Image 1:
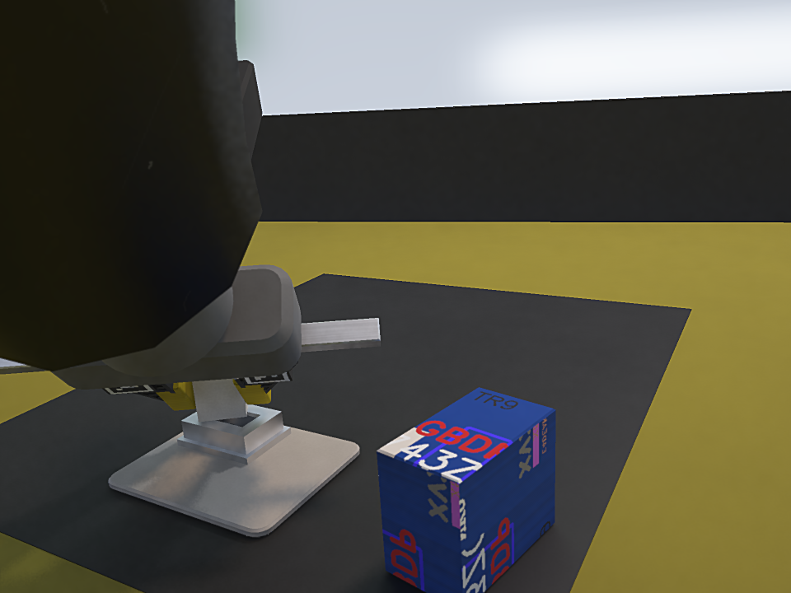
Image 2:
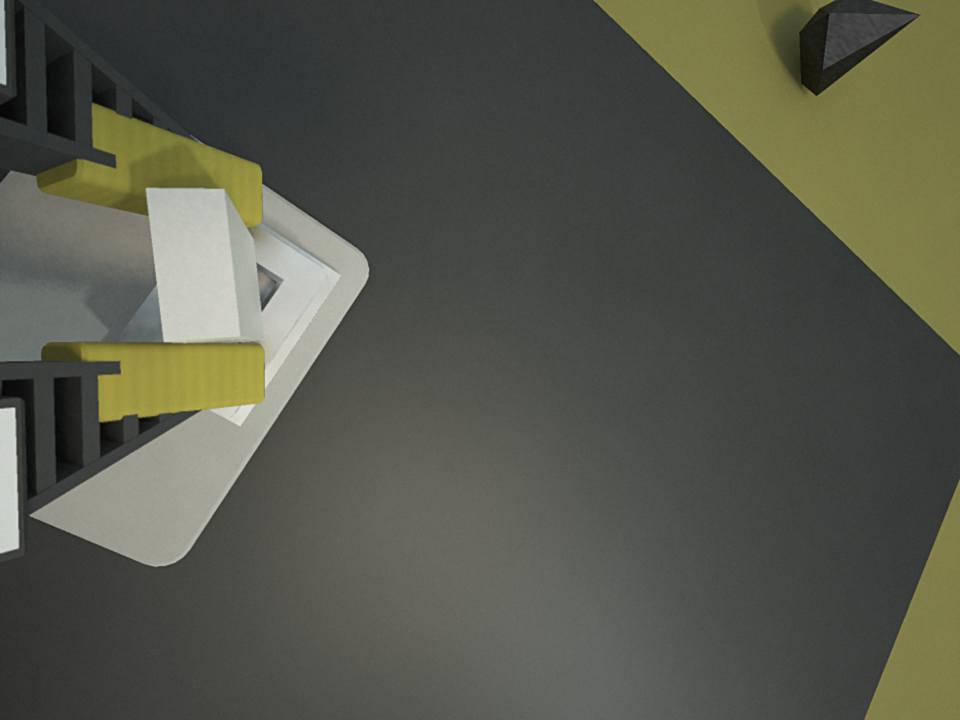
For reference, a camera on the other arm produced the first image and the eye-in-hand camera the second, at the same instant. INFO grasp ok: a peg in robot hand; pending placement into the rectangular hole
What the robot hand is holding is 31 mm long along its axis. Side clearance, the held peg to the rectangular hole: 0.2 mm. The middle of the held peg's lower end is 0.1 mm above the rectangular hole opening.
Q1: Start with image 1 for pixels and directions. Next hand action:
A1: Roll the peg 38 deg clockwise, as seen from its rear end. Shift the peg 3.0 mm to the right and 2.4 mm toward the viewer. Then guide it straight in.
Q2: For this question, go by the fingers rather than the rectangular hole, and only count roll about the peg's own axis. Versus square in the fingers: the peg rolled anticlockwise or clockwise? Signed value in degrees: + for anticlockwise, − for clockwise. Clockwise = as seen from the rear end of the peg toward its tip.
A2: 5
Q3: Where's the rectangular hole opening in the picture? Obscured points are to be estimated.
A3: (231, 416)
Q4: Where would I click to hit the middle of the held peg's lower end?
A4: (223, 414)
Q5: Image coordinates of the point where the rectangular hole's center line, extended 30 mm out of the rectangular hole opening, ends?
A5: (221, 347)
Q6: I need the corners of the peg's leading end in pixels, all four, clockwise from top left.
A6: (201, 412), (247, 407), (246, 416), (198, 422)
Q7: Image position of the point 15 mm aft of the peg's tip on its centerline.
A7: (218, 380)
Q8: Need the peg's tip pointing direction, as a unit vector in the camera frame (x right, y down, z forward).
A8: [0.06, 0.95, 0.30]
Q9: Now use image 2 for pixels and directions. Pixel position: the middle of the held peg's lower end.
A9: (233, 291)
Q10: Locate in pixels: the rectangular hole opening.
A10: (224, 310)
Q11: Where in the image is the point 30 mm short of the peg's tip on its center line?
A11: (196, 265)
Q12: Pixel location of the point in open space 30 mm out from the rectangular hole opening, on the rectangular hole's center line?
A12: (182, 292)
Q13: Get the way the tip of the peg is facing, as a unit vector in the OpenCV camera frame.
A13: [-0.31, -0.02, 0.95]
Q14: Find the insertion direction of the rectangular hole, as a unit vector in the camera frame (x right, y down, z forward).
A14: [-0.31, -0.02, 0.95]
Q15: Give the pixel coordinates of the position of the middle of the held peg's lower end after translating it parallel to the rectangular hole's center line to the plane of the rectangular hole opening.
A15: (233, 291)
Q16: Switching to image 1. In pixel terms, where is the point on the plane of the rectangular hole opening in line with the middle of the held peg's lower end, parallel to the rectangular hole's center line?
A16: (223, 414)
